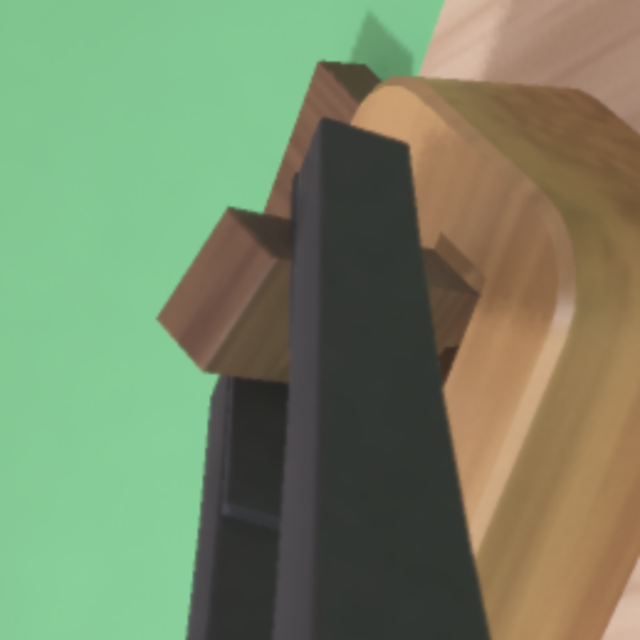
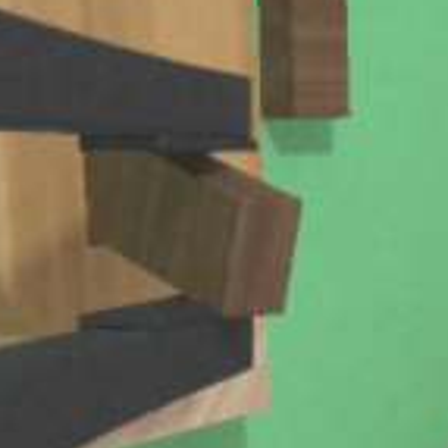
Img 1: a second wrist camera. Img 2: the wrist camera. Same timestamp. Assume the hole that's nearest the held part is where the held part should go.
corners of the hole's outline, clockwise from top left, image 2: (80,129), (140,125), (147,238), (88,247)
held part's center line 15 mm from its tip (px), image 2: (194,220)
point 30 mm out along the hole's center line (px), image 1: (143,313)
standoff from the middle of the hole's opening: 2.1 mm
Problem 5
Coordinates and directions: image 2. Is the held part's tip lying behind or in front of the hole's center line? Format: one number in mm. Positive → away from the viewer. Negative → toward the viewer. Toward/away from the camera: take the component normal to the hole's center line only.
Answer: -0.8
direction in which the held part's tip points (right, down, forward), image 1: [0.63, 0.12, 0.77]
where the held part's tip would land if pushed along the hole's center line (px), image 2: (108,181)
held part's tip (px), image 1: (423,323)
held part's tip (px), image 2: (122,181)
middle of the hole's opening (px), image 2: (114,185)
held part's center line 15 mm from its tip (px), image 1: (317,305)
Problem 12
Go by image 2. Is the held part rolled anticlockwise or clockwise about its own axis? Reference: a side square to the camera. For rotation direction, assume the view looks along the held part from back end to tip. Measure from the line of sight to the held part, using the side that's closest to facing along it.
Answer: anticlockwise
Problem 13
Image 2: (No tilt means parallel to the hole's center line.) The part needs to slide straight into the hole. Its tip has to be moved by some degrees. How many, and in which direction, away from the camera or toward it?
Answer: 11 degrees, toward the camera.
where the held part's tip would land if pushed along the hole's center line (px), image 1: (443,323)
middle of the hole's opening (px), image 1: (440,313)
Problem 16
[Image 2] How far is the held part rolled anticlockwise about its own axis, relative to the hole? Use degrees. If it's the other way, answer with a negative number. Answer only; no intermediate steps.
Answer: -4
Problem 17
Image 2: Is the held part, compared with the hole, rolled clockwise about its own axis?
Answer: yes
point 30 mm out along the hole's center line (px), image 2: (319,185)
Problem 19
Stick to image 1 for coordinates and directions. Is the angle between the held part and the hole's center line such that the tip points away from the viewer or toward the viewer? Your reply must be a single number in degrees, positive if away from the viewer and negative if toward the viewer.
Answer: 18
